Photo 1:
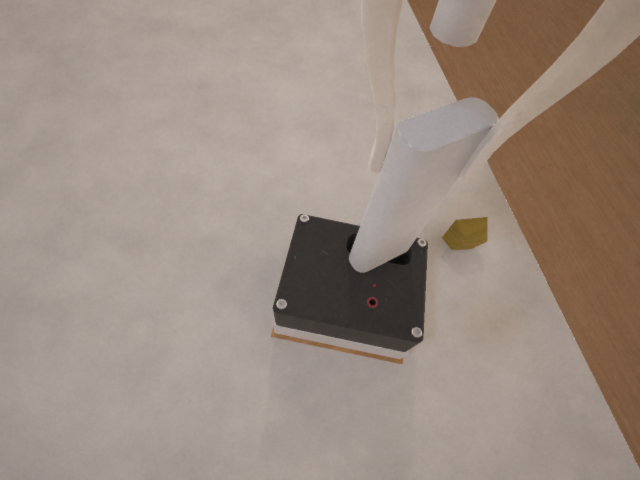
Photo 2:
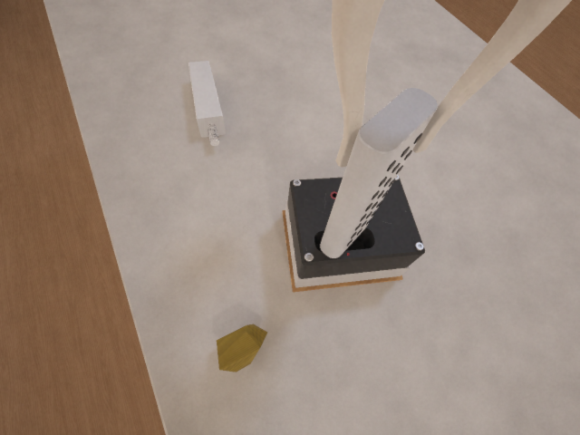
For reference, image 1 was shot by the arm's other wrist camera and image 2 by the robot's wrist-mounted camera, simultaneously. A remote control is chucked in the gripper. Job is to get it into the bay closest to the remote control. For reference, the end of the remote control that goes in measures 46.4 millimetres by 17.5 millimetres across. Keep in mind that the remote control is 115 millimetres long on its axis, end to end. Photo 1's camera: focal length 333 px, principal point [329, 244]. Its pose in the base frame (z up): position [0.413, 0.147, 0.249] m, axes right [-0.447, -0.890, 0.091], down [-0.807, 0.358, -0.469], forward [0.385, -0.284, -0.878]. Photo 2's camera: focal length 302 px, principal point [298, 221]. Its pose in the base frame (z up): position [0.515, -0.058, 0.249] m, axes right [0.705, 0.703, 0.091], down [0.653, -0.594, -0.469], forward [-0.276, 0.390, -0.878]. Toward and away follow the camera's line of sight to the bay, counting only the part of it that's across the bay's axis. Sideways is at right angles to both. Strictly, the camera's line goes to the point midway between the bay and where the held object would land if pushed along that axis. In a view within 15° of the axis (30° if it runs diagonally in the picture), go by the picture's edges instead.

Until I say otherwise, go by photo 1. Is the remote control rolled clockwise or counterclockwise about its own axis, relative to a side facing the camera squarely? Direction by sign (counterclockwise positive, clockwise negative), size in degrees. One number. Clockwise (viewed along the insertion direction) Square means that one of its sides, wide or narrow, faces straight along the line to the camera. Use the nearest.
-32
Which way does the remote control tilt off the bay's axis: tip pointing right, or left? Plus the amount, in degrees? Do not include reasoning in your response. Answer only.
1° left
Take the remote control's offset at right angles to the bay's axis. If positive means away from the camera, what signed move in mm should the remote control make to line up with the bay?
+3.5 mm
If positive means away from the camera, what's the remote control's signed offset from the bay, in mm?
-3.5 mm
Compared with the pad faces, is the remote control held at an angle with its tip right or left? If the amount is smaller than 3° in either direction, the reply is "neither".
neither
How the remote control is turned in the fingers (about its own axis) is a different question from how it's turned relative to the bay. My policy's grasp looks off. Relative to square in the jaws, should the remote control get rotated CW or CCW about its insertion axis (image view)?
CW
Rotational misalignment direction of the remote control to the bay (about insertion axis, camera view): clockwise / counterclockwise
counterclockwise
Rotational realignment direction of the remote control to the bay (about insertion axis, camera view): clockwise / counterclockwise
clockwise
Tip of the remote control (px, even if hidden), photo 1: [379, 251]
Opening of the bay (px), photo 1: [379, 248]
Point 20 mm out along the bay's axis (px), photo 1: [386, 235]
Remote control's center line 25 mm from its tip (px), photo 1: [389, 234]
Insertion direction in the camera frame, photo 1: [-0.09, 0.47, 0.88]
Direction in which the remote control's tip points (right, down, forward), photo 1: [-0.11, 0.46, 0.88]
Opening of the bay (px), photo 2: [344, 239]
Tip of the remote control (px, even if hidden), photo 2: [344, 234]
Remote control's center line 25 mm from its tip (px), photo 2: [351, 218]
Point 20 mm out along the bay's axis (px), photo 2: [351, 227]
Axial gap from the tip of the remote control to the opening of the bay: 2.4 mm
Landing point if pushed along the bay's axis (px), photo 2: [343, 235]
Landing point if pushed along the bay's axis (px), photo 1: [378, 253]
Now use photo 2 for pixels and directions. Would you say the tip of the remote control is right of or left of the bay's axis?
Left
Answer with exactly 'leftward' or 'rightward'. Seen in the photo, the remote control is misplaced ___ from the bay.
leftward
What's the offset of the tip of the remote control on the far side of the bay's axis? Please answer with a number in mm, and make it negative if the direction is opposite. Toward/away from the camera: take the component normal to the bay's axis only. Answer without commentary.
2.9
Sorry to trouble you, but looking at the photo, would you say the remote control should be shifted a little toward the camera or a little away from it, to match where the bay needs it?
toward
